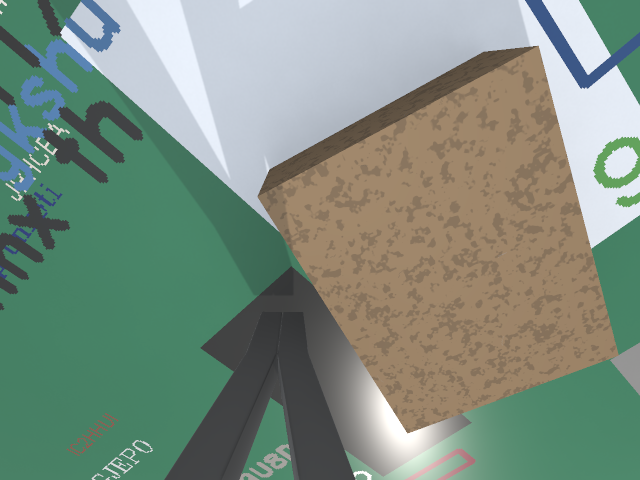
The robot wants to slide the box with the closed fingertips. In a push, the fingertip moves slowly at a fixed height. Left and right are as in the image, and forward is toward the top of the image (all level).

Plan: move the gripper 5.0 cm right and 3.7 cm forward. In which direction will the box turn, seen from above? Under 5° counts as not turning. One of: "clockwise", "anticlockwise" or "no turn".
clockwise
